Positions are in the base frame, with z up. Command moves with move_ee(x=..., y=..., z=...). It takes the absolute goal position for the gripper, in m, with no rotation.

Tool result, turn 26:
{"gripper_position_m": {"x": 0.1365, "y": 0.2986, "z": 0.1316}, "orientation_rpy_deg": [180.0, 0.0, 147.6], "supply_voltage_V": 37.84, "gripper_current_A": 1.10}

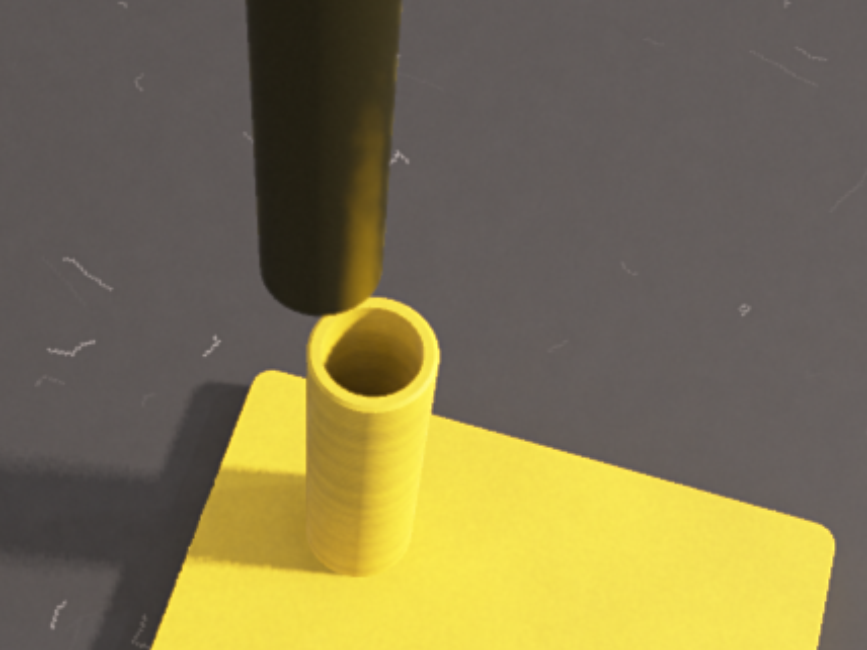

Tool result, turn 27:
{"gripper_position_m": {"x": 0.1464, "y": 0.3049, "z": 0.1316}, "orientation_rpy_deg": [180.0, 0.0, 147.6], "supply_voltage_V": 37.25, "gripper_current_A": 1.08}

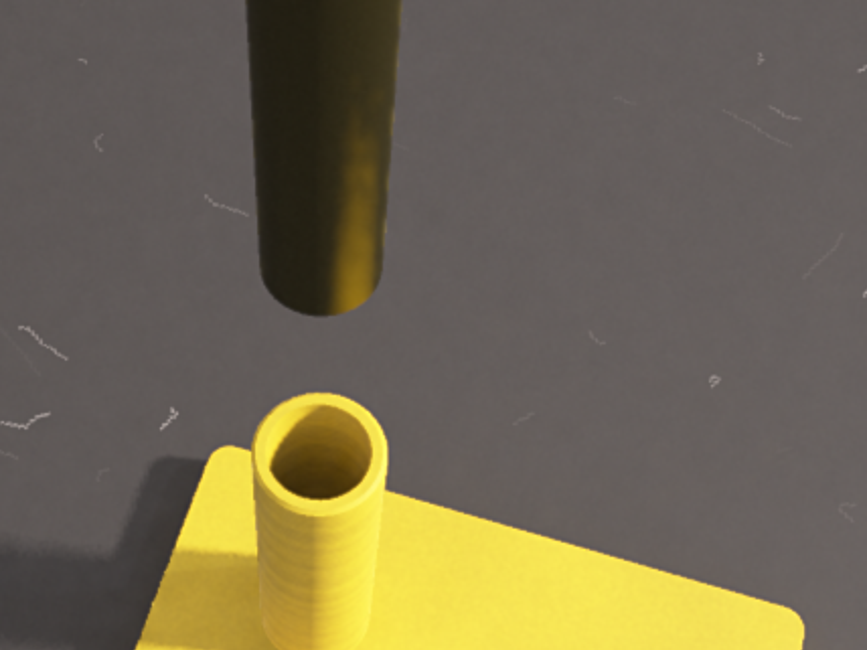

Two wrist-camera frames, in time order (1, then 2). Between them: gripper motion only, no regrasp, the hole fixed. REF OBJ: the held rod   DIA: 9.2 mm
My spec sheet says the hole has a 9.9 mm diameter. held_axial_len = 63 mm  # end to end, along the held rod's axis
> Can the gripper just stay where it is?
move_ee(x=0.1464, y=0.3049, z=0.1316)

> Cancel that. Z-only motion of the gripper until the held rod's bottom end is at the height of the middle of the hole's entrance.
move_ee(x=0.1464, y=0.3049, z=0.0990)
